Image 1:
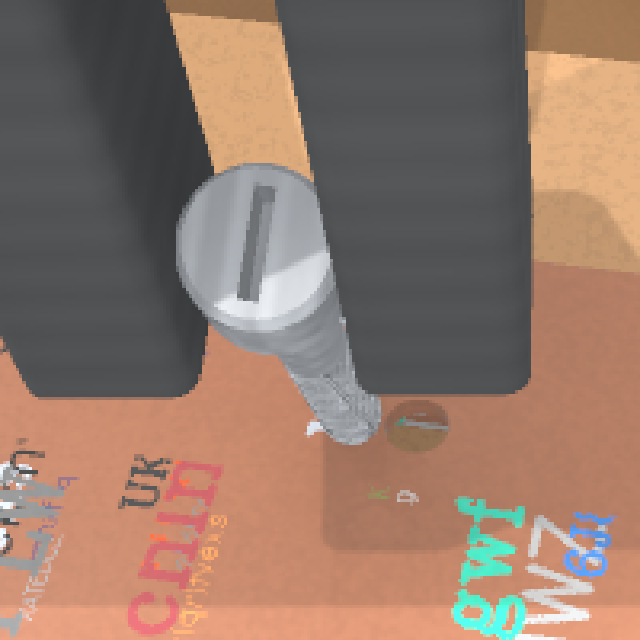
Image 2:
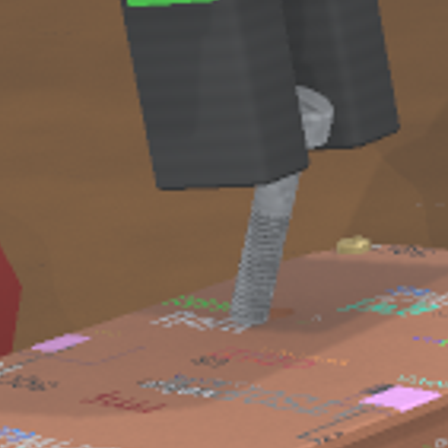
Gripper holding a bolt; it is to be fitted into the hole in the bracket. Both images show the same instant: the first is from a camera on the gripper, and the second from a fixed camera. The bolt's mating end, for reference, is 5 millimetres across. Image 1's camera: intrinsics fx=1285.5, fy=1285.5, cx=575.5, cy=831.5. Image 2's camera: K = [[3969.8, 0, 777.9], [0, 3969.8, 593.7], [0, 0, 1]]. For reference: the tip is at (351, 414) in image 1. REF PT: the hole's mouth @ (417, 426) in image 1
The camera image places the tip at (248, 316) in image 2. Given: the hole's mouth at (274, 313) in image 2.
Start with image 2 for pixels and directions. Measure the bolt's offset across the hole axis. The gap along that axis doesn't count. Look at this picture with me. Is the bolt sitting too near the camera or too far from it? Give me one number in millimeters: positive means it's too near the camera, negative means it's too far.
+3.9 mm

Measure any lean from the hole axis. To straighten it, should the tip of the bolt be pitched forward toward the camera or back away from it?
The tip should be pitched forward toward the camera.

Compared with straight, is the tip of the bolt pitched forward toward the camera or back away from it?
The tip is pitched back away from the camera.

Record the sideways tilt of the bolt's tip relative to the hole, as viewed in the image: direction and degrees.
Left, 17°

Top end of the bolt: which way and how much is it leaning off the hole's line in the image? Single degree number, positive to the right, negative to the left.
17°

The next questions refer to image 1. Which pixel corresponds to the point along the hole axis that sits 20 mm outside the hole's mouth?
(378, 226)

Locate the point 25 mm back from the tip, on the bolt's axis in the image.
(277, 280)

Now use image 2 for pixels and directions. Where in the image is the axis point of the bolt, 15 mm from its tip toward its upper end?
(271, 209)

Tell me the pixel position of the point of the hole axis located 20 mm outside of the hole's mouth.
(257, 157)

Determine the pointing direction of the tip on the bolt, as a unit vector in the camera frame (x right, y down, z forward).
[-0.26, 0.85, 0.47]

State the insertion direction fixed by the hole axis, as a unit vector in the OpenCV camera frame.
[0.07, 0.94, 0.33]

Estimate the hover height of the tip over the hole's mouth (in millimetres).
1.0 mm

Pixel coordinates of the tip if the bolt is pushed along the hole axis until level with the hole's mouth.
(249, 323)

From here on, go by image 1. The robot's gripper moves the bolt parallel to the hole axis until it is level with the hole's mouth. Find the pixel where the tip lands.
(353, 422)
